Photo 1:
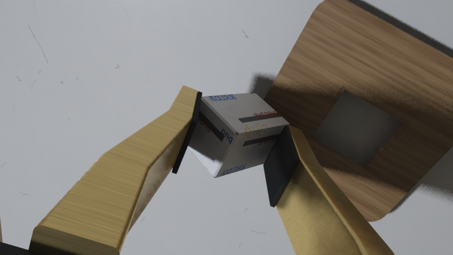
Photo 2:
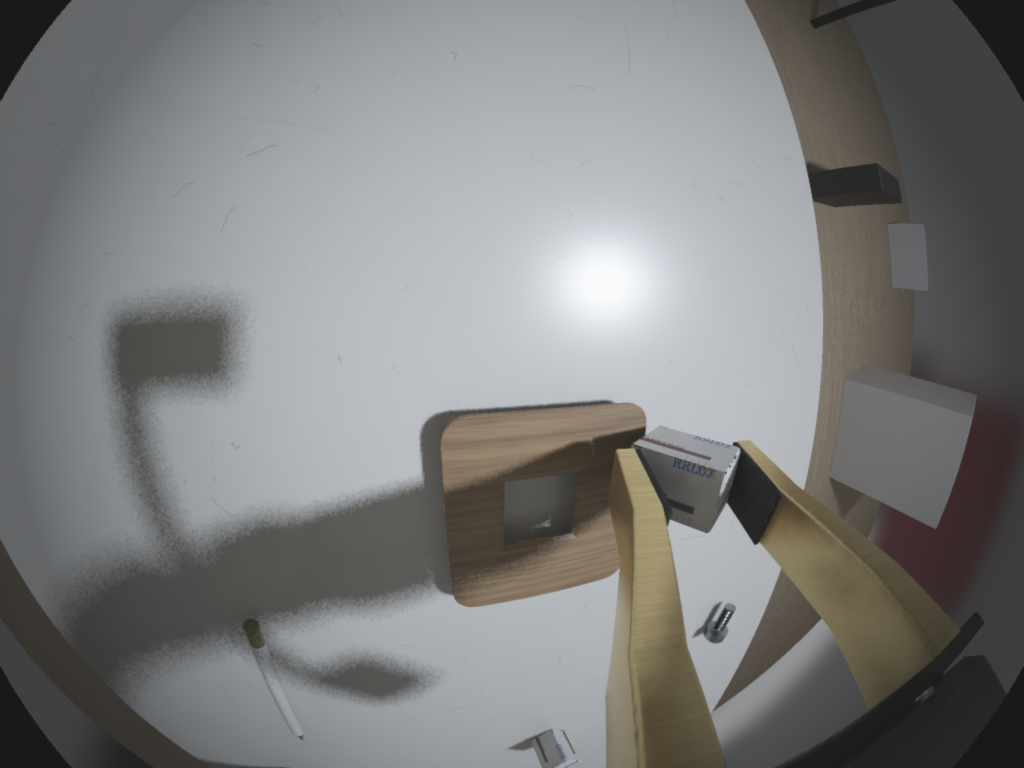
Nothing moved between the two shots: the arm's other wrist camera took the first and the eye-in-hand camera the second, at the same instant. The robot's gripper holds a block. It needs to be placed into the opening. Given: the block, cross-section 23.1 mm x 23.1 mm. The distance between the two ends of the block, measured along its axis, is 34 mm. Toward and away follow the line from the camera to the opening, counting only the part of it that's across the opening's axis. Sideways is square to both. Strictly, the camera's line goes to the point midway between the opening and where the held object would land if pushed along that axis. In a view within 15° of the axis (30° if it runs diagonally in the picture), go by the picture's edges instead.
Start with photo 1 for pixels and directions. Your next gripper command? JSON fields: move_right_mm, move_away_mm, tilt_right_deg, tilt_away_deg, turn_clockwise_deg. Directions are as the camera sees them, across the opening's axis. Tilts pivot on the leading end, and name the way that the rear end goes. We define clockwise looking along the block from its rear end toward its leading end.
{"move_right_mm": 39.7, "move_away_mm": -9.4, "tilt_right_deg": 27, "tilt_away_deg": 9, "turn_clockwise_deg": 1}
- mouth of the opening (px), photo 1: [355, 131]
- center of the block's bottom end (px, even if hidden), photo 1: [261, 127]
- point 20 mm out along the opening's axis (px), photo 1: [352, 153]
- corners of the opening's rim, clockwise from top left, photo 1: [344, 90], [404, 123], [364, 170], [311, 139]
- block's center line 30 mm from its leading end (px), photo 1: [215, 136]
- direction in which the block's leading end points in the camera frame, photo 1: [0.68, -0.12, 0.72]
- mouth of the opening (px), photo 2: [541, 511]
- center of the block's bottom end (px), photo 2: [641, 461]
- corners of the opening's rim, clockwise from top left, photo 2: [505, 483], [579, 473], [572, 534], [504, 547]
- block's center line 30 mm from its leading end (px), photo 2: [715, 486]
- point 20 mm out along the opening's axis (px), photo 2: [563, 542]
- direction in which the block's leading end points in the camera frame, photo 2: [-0.70, -0.19, 0.69]
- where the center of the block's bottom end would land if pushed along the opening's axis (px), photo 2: [631, 455]
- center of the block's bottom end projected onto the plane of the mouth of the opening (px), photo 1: [265, 121]

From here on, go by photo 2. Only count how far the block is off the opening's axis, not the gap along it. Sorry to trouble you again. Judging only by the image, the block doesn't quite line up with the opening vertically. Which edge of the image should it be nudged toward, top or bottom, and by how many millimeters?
Bottom, 38.9 mm

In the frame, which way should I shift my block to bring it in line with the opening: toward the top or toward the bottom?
bottom
